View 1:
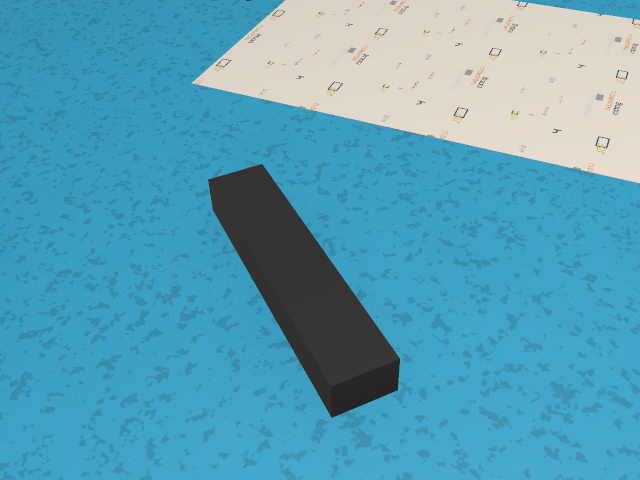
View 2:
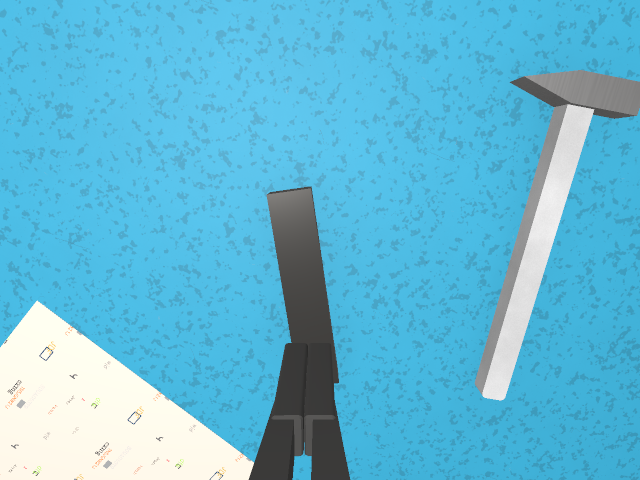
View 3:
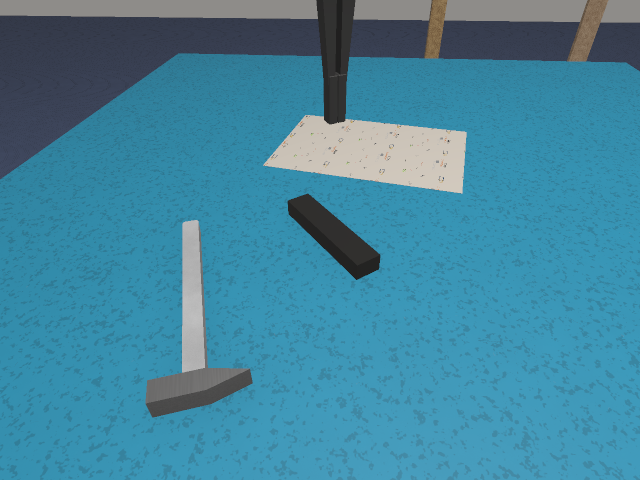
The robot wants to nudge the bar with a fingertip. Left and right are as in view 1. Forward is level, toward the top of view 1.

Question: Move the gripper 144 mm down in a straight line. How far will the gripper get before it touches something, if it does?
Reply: About 137 mm
